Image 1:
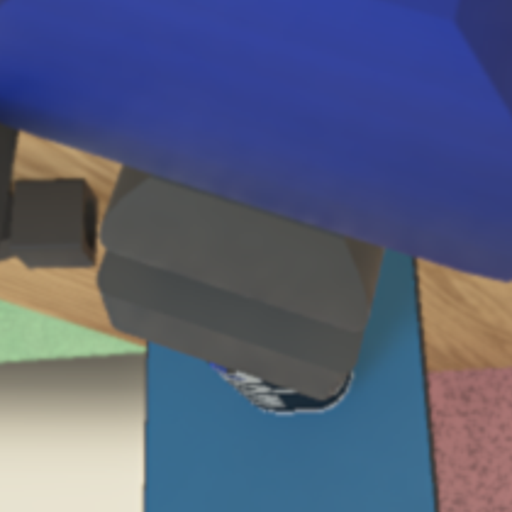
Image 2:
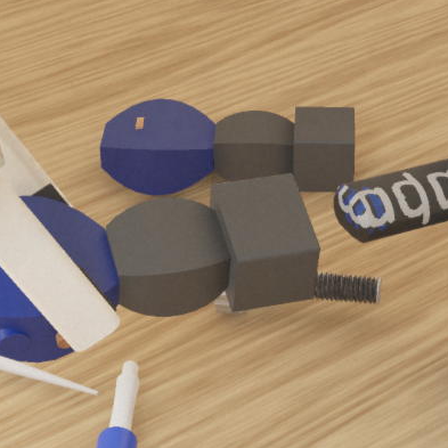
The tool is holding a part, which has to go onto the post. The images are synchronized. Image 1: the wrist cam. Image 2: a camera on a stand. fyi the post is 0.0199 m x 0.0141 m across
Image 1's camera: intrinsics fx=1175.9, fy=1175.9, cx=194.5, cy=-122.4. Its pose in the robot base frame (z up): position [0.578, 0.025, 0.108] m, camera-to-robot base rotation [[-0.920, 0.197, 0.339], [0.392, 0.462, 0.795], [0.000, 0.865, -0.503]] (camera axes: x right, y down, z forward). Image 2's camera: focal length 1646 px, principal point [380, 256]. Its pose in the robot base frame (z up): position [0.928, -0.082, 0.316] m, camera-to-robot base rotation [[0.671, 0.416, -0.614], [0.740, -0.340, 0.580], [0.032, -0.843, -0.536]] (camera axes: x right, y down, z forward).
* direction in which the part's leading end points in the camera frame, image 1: [0.00, 0.50, 0.86]

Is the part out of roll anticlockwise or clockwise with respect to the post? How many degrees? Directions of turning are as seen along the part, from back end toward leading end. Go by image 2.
17.7° clockwise
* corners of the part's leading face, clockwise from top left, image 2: [291, 170], [321, 247], [312, 301], [284, 225]
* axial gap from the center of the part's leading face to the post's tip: 14 mm
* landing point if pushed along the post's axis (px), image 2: [346, 224]

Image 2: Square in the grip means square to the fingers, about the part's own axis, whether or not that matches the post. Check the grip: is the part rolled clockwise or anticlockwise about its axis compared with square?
clockwise
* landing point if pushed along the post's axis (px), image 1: [256, 293]
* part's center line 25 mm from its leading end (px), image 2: [214, 249]

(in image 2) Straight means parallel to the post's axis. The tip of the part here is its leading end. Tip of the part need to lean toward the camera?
No
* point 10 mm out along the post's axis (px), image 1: [249, 302]

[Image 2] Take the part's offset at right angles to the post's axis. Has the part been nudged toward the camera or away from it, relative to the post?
Away from it

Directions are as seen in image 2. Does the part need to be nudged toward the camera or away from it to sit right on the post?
Toward it
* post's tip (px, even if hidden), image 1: [258, 316]
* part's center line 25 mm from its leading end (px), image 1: [251, 222]
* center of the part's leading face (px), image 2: [302, 236]
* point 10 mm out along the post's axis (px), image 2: [314, 223]
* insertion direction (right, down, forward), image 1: [0.17, 0.50, 0.85]
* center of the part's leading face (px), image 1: [243, 272]

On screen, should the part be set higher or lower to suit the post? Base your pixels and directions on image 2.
higher
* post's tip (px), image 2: [346, 215]
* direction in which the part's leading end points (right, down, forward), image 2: [0.94, -0.15, 0.29]
